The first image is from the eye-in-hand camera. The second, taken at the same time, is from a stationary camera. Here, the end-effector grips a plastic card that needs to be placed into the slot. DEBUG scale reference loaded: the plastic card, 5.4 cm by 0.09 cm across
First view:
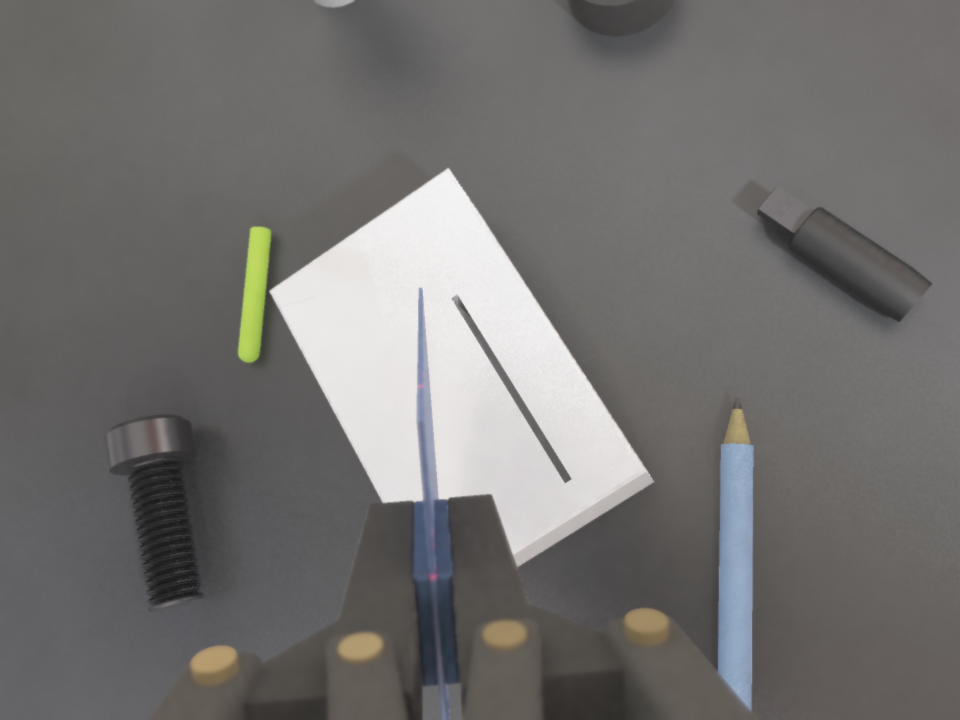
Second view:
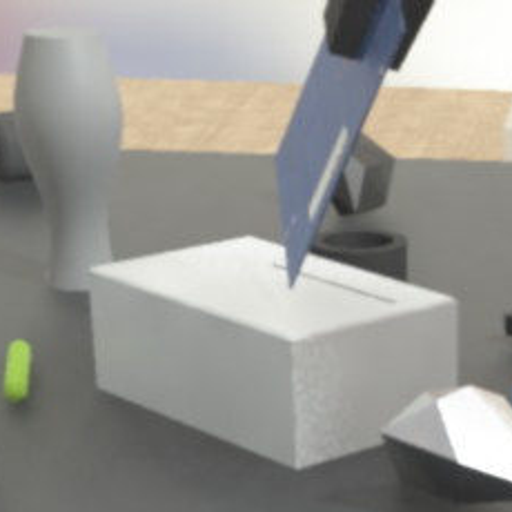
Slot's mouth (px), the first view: (509,385)
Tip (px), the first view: (429,405)
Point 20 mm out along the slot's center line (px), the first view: (489,369)
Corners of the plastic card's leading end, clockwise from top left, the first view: (418,293), (423,293), (439,508), (435,509)
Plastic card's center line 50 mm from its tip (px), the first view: (432,499)
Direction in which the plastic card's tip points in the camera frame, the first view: [-0.07, -0.27, 0.96]
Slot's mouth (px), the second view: (331,283)
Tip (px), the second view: (282,222)
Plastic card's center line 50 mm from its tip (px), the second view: (343,78)
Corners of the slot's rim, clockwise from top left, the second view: (269,265), (274,264), (396,301), (391,303)
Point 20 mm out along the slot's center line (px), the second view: (329,213)
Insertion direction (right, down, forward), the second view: [-0.02, 0.90, 0.43]
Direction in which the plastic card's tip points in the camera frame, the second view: [-0.41, 0.59, 0.69]
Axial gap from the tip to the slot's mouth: 19.7 mm
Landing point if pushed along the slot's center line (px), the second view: (285,292)
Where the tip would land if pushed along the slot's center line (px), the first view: (453,417)
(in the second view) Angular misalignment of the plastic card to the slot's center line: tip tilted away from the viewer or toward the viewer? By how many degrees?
Away, 26°
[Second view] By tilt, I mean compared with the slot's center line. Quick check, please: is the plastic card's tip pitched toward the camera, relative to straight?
No
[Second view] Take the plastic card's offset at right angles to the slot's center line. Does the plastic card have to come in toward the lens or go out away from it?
out
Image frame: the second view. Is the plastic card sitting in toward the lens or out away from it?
in
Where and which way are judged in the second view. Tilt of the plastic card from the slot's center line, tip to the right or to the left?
Left
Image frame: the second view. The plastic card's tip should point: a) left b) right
b
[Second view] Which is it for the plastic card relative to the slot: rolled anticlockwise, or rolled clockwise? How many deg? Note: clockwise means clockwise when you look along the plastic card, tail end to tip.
Clockwise, 30°
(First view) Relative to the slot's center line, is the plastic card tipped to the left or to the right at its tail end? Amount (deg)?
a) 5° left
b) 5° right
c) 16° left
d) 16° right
d
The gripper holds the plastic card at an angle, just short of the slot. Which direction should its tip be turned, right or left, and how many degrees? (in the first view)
Right, 16 degrees
